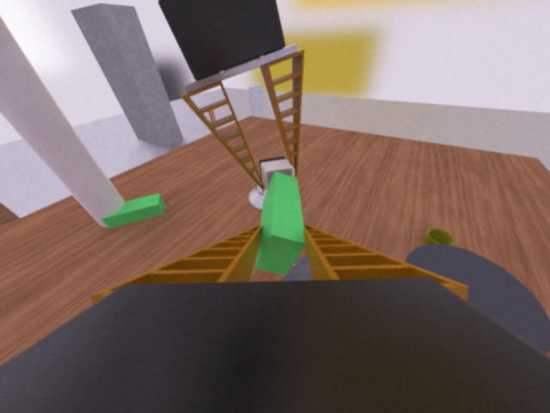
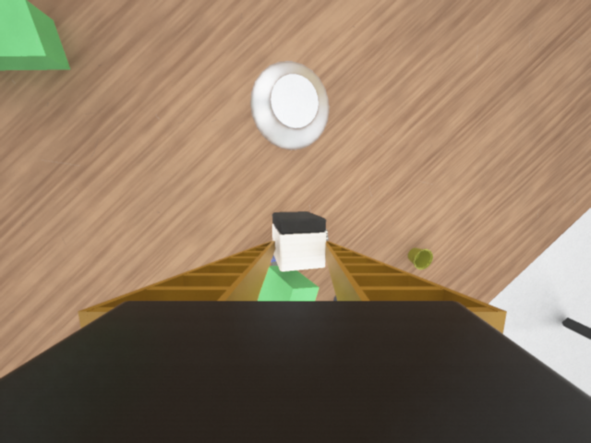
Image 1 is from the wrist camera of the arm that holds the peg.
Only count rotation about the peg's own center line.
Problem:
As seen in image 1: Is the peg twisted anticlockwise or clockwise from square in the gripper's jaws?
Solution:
Clockwise
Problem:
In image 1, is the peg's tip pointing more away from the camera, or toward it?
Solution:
Away
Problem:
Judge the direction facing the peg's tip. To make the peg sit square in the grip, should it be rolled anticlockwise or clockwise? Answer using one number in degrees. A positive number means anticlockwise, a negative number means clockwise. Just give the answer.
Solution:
-22
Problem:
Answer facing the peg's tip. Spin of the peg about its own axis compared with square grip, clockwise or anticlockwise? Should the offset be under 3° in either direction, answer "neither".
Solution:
Anticlockwise
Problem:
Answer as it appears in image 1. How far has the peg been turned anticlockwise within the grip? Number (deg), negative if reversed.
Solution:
-22
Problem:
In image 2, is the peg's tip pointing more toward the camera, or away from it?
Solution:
Toward
